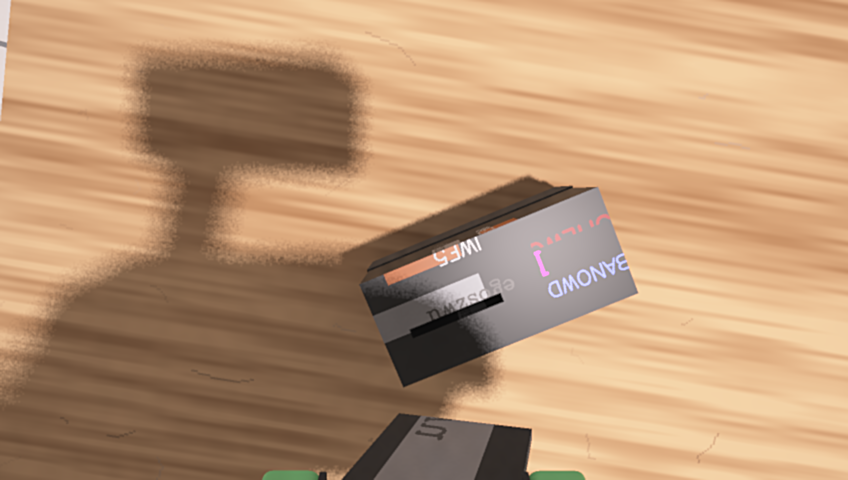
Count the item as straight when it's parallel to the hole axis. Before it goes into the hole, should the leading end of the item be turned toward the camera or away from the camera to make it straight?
toward
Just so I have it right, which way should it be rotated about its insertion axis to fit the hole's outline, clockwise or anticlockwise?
Anticlockwise
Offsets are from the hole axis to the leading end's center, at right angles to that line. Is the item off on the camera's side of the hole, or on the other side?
the other side
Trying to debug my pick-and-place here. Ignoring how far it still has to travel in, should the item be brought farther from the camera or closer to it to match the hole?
Closer
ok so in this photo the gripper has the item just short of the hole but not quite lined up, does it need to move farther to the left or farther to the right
farther to the right
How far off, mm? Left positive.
3.3 mm
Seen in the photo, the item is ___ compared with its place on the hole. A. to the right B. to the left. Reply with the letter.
B
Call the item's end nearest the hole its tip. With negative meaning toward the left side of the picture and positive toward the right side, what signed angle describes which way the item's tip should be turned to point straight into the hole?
-15.1°
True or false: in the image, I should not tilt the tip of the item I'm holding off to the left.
False
